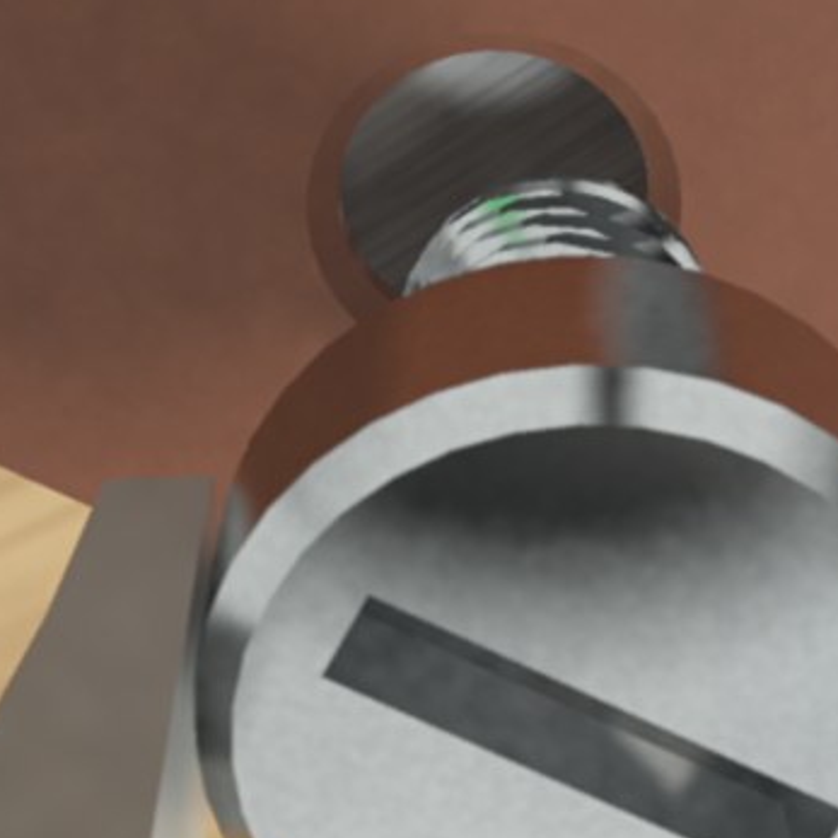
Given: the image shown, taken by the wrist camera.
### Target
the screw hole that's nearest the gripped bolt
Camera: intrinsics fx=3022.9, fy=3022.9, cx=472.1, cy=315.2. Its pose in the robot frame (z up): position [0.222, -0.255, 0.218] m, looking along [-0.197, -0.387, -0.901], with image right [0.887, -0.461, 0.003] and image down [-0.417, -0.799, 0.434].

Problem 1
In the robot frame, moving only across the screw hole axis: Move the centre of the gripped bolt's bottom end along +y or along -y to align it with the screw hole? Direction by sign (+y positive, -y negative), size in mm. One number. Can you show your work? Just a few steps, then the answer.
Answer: Move right ≈ -3.7 mm, along [0.91, -0.42, 0.00]
Move to the far side ≈ -2.8 mm, along [-0.42, -0.91, 0.00]
y: -3.7 × -0.42 + -2.8 × -0.91 = 4.1 mm
Answer: 4.1

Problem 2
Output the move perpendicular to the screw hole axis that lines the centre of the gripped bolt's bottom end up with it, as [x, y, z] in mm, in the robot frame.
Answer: [-2.2, 4.2, 0.0]

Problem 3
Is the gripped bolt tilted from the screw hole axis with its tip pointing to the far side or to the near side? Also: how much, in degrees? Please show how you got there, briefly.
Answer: If it were straight, the gripped bolt would be seen about 26° from end-on
It's seen about 24° from end-on
Its tail end leans 26 - 24 = 2° to the near side, so its tip points to the far side
Answer: far side, 2 degrees

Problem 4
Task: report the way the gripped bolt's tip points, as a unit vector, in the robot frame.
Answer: [-0.02, -0.03, -1.00]

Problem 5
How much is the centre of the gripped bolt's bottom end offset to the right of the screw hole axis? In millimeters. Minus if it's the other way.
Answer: 3.7

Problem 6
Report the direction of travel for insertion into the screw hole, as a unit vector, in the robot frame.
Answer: [0.00, 0.00, -1.00]

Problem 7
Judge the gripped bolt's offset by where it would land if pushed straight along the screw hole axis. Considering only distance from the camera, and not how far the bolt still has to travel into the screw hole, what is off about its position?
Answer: It is too far from the camera

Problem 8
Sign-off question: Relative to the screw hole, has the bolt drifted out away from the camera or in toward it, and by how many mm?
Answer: Out away from the camera, 2.8 mm

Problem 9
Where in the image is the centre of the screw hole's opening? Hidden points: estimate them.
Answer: (493, 209)

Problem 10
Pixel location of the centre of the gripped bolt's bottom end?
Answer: (556, 315)

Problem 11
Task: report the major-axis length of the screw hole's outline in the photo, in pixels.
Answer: 314 px

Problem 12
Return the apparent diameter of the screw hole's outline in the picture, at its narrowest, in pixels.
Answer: 286 px

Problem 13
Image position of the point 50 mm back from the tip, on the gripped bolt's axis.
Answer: (587, 733)

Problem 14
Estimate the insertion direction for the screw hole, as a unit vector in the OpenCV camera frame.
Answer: [0.00, -0.43, 0.90]

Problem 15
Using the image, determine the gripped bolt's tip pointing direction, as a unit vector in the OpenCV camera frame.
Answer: [0.00, -0.40, 0.92]

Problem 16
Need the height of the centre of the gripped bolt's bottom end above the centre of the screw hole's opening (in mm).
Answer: 10.5 mm

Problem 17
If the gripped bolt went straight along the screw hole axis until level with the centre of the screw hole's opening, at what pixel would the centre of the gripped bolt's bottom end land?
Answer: (552, 246)
